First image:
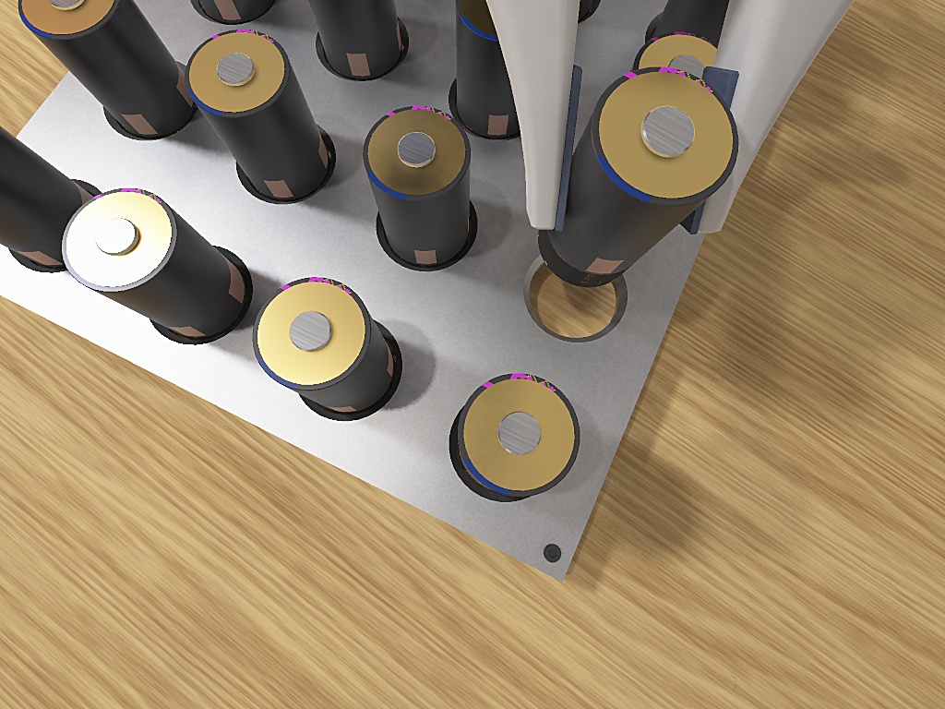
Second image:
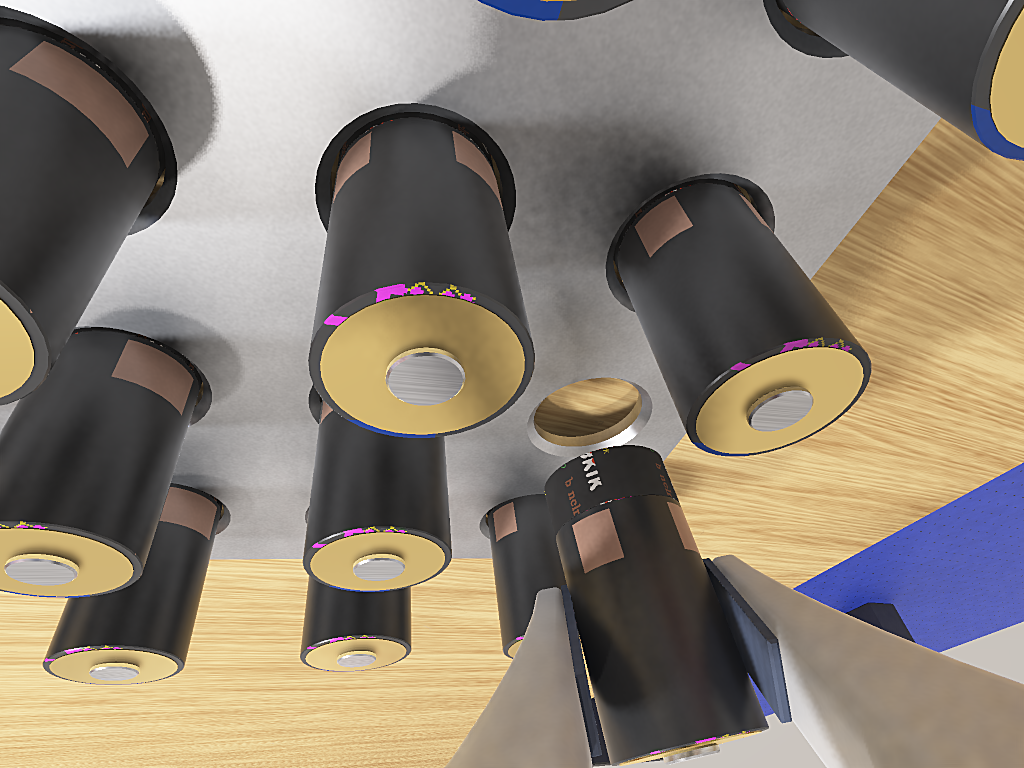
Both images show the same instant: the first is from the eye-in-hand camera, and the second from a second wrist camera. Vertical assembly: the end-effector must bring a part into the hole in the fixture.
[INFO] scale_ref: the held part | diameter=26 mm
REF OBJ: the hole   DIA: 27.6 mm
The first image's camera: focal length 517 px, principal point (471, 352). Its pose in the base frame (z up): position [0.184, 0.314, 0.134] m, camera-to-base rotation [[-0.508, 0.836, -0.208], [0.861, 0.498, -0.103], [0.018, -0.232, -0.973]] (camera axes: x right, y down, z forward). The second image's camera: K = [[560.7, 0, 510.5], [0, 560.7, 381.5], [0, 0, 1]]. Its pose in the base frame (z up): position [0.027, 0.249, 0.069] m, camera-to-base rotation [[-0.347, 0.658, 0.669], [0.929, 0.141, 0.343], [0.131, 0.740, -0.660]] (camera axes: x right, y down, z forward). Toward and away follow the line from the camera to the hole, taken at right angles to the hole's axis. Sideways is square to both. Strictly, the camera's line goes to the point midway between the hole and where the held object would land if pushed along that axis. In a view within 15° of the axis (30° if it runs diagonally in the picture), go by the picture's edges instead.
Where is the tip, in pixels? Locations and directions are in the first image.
(585, 240)
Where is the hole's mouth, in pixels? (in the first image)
(575, 291)
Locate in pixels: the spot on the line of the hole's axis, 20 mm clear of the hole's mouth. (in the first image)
(591, 265)
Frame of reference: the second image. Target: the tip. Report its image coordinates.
(602, 476)
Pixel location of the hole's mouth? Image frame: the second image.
(589, 420)
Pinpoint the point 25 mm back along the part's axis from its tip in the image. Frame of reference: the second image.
(640, 593)
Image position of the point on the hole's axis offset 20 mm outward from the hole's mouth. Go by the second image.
(609, 490)
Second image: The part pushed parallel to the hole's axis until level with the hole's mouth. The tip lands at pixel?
(582, 404)
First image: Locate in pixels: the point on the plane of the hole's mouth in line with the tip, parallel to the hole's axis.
(570, 270)
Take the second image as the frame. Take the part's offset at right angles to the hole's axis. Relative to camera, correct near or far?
Far
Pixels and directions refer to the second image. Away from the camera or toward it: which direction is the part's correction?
Away from the camera.
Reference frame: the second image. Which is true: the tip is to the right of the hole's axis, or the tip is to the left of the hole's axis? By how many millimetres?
0.6 mm left
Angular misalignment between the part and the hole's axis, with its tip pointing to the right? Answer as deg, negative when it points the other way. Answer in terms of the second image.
-1.8
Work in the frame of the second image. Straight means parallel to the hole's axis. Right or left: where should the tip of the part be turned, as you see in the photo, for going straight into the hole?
right
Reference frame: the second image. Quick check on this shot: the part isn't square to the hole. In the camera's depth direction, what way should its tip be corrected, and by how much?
Away from the camera, 4.8°
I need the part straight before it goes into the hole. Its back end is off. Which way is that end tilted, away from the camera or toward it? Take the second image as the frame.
Away from the camera.
